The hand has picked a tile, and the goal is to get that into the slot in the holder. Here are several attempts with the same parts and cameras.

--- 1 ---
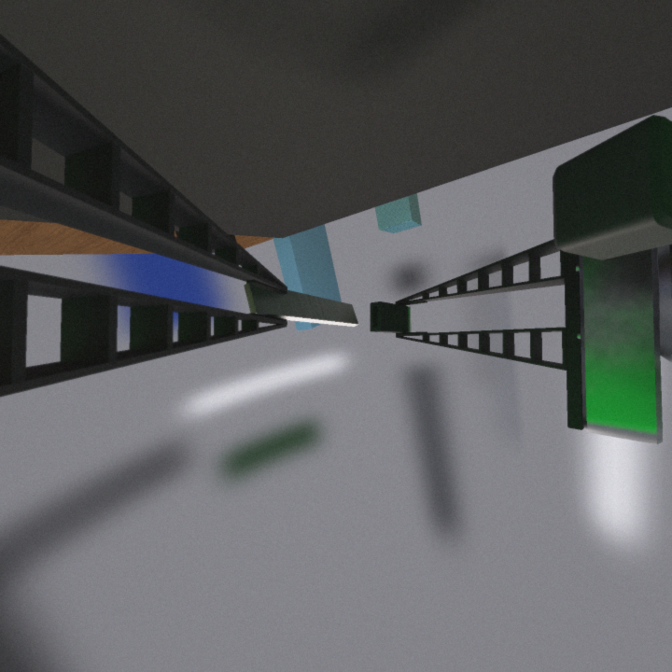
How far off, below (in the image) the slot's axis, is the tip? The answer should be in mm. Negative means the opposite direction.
0.9
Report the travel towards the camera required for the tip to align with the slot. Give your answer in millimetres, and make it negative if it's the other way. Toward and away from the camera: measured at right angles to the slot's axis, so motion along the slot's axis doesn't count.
6.3
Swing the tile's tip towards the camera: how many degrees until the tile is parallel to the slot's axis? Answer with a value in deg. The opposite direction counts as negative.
12
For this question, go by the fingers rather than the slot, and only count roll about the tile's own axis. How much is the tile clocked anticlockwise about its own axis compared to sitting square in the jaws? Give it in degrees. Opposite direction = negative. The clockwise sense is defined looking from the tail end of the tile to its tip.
20
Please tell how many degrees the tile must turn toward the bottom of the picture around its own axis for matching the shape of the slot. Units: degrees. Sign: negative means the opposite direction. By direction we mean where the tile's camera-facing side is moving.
20
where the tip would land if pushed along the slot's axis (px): (368, 317)
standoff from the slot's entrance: 17.8 mm

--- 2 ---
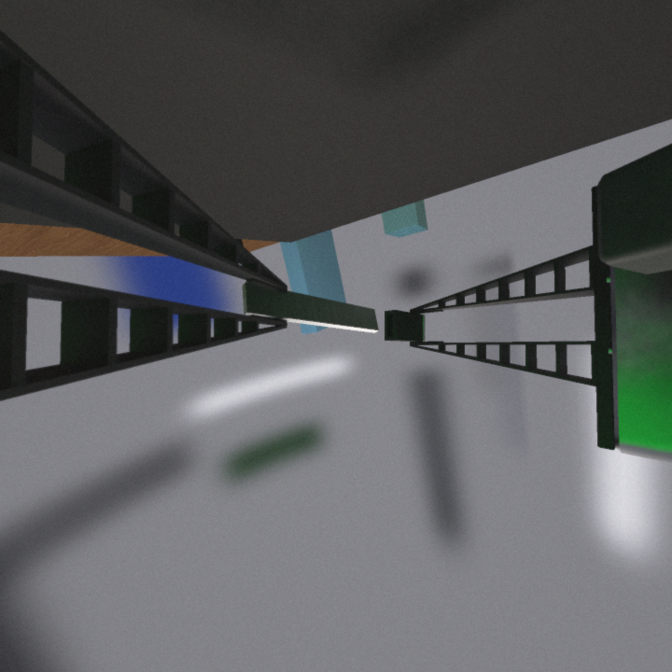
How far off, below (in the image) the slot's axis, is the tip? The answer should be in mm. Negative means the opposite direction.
-1.9
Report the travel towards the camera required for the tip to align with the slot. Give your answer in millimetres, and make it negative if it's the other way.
-1.7
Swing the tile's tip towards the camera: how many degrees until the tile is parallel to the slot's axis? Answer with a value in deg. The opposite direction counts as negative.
-2
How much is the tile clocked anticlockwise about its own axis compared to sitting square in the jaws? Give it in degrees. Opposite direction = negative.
17
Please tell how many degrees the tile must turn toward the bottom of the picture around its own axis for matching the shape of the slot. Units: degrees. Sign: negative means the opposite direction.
17
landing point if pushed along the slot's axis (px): (392, 323)
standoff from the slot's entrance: 20.0 mm

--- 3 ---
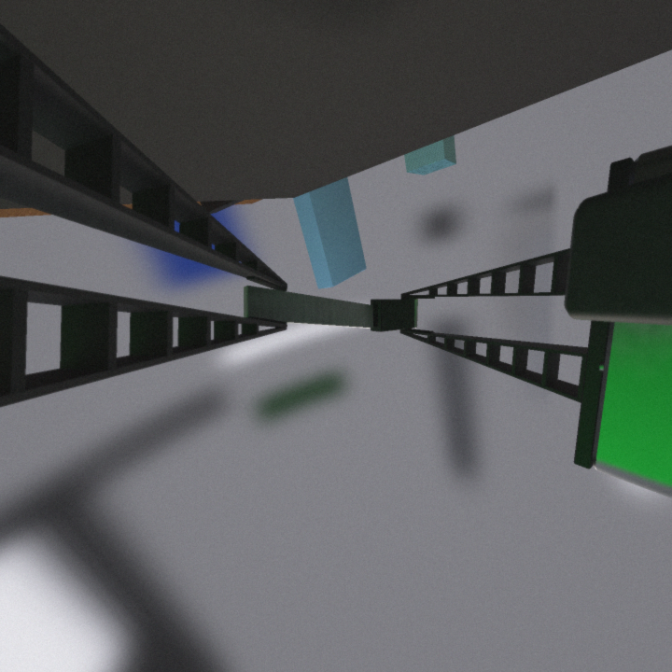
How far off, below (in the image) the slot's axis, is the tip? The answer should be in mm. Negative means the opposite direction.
0.7
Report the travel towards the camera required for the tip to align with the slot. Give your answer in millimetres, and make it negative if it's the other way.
1.6
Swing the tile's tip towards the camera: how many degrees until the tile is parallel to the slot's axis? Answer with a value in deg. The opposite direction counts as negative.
5
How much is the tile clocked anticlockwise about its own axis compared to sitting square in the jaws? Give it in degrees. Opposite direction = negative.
1
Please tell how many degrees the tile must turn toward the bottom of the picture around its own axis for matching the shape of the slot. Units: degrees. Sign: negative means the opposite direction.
8
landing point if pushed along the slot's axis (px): (374, 316)
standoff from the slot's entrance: 3.1 mm

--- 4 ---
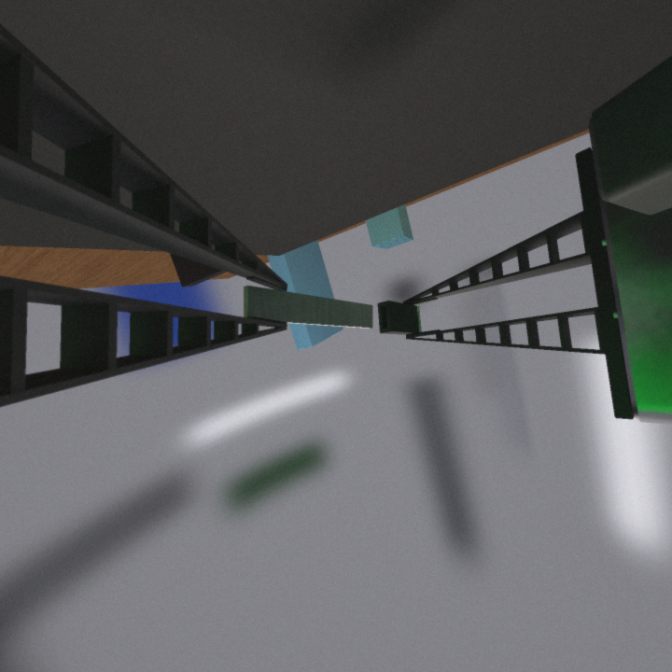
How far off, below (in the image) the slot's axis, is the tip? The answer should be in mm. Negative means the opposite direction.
0.9
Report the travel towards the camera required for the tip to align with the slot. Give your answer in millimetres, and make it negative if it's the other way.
3.0
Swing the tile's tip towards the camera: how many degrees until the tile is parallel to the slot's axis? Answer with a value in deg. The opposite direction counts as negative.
0
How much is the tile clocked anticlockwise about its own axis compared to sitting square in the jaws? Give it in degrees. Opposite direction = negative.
0
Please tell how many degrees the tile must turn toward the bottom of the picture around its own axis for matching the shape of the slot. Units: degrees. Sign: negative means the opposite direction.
-5
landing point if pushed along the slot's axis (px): (380, 317)
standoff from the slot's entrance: 11.3 mm

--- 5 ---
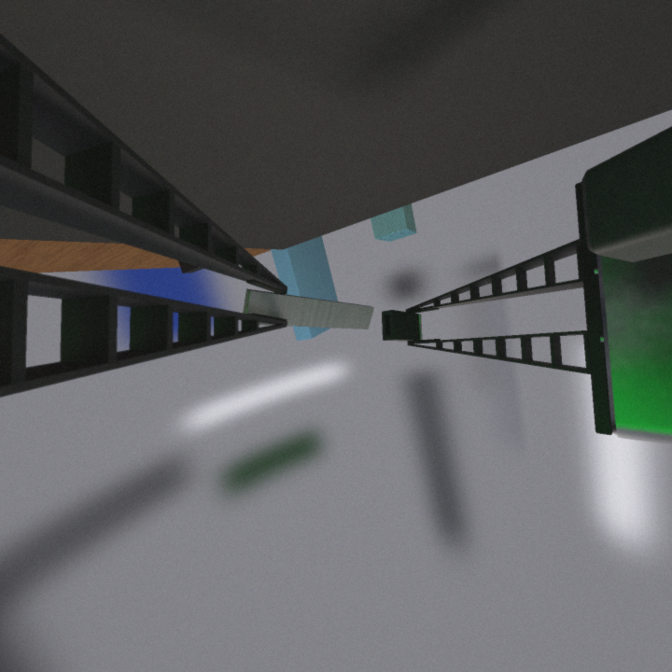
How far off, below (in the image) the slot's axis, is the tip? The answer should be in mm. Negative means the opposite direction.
-4.2
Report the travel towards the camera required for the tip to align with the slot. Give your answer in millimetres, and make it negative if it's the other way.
0.7
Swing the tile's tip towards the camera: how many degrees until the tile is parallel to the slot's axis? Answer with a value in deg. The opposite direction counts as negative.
1
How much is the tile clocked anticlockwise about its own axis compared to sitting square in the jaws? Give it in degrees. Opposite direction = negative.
-20
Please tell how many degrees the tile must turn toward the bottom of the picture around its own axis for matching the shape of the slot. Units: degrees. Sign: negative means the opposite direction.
-23
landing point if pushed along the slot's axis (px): (387, 319)
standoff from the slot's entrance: 21.2 mm

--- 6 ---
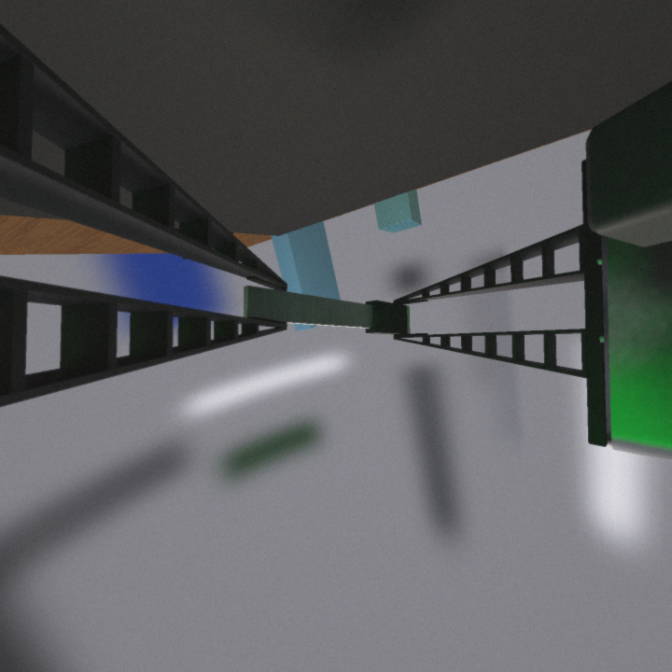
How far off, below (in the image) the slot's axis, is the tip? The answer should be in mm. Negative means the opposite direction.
0.0
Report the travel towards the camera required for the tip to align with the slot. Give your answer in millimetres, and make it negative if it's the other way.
0.0
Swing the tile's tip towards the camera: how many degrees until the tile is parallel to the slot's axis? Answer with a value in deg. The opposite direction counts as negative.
0
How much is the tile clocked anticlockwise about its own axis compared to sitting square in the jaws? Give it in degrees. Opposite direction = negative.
0
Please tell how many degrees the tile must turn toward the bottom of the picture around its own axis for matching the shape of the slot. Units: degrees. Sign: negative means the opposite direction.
0
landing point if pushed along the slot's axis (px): (371, 316)
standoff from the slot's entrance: 0.1 mm

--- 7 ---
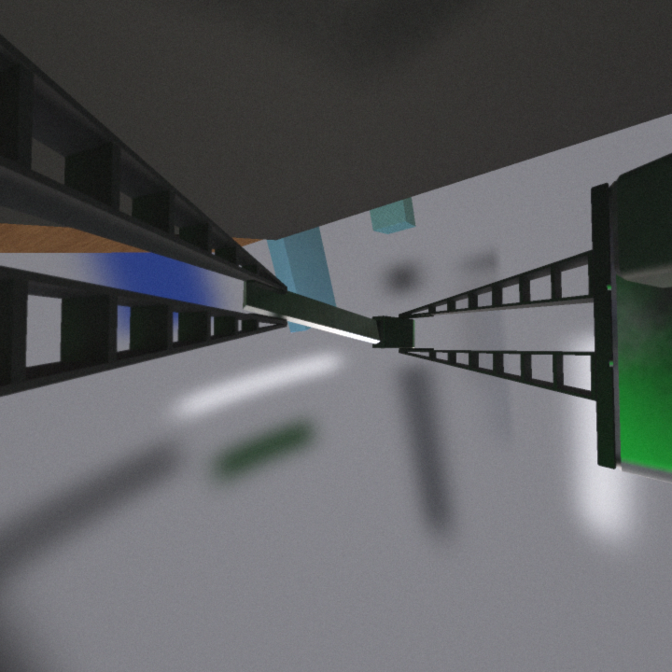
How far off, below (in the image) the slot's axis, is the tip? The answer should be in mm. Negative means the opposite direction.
-0.2
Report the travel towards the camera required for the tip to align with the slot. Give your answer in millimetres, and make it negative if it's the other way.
-2.4
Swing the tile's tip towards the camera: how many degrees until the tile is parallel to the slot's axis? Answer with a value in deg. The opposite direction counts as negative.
-7
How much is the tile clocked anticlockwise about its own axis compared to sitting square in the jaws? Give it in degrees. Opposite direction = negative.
22
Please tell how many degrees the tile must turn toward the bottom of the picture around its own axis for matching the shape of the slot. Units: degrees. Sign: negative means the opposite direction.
21
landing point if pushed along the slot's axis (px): (380, 332)
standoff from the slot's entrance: 5.4 mm

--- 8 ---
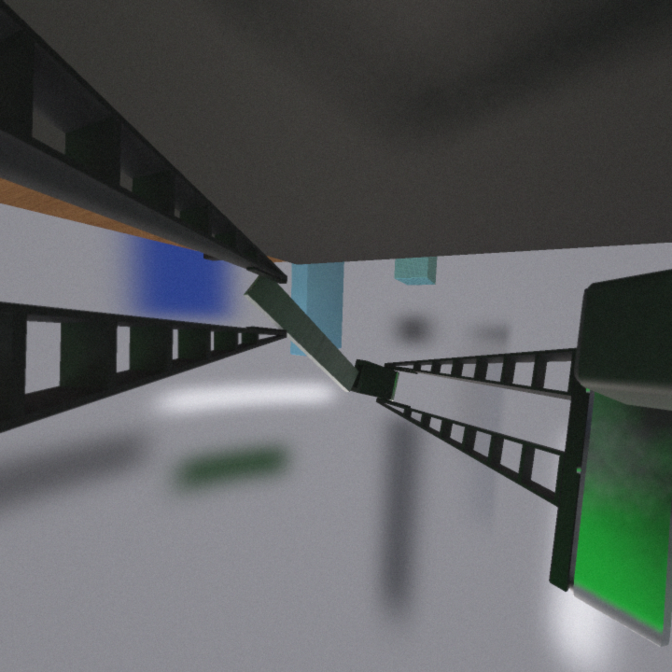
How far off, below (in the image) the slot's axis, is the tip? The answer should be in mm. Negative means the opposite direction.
4.9
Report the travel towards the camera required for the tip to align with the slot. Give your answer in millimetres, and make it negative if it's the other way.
-0.6
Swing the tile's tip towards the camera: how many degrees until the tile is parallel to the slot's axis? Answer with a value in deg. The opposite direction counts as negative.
0
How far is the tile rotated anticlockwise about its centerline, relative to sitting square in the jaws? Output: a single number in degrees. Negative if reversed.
-2
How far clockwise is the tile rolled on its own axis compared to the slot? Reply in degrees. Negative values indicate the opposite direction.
-5
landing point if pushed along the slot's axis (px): (356, 382)
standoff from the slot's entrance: 5.0 mm
